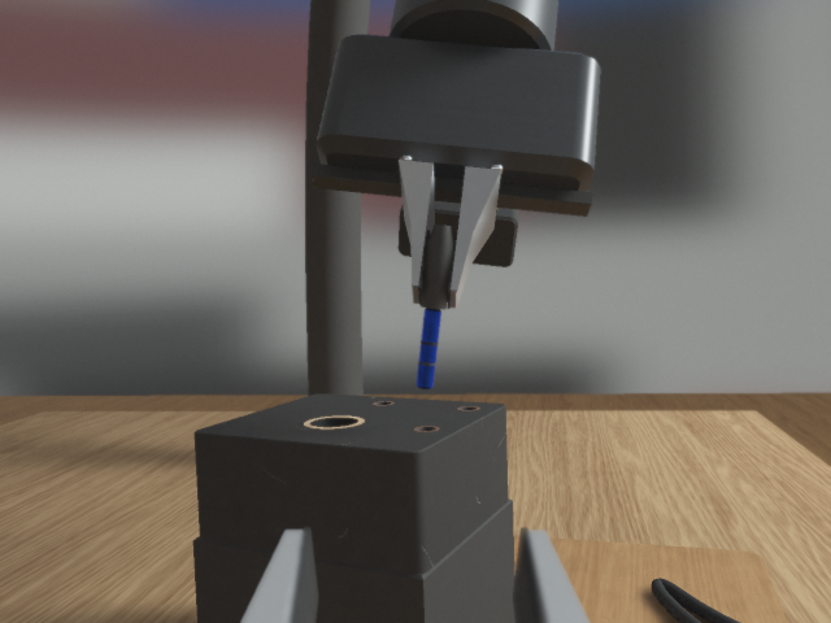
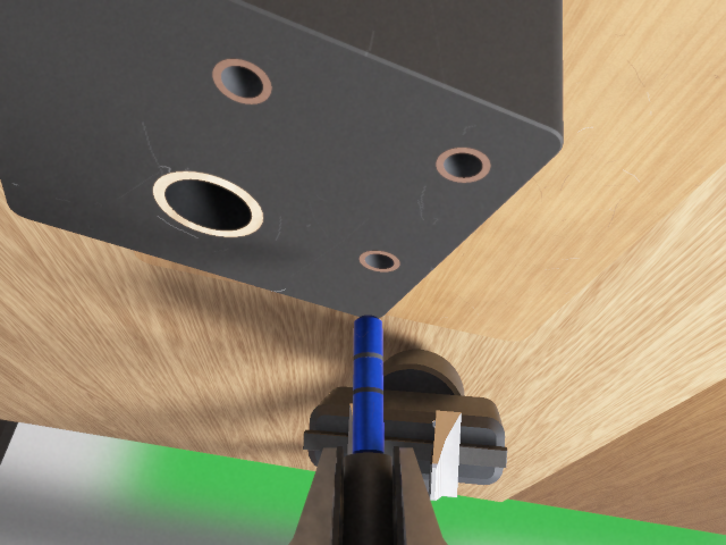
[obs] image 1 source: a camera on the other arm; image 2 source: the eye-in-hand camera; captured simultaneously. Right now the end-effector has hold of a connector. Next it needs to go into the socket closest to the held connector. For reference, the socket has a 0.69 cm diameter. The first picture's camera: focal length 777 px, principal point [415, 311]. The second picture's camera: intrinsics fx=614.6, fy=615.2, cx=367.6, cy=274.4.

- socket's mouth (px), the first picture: [426, 429]
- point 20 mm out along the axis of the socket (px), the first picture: [425, 375]
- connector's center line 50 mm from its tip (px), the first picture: [439, 253]

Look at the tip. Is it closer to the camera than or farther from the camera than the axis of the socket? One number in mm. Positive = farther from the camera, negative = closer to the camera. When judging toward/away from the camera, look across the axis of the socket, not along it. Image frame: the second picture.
-0.5

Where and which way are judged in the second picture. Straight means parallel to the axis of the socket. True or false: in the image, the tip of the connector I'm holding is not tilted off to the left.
False
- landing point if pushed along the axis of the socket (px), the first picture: [425, 428]
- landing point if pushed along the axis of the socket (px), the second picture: [377, 260]

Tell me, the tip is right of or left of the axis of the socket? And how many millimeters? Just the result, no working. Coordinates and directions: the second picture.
left, 0.5 mm
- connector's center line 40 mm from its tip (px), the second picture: [368, 511]
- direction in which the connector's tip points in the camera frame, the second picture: [0.00, -0.88, 0.47]
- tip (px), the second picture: [368, 319]
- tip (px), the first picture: [424, 388]
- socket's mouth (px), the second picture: [379, 261]
